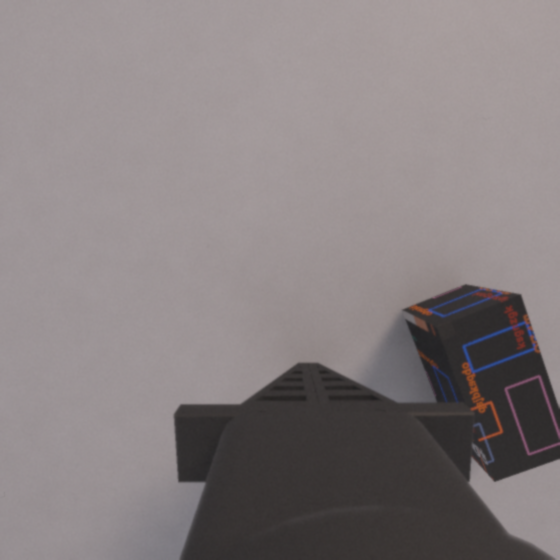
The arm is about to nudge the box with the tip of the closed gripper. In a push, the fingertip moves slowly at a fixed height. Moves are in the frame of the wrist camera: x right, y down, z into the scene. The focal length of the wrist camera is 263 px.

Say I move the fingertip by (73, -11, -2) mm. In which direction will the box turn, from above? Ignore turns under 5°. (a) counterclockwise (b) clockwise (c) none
b

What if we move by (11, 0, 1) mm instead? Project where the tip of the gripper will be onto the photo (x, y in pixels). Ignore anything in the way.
(331, 372)

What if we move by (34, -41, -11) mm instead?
(391, 285)

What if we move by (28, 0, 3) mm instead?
(365, 370)

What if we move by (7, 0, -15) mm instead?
(327, 385)
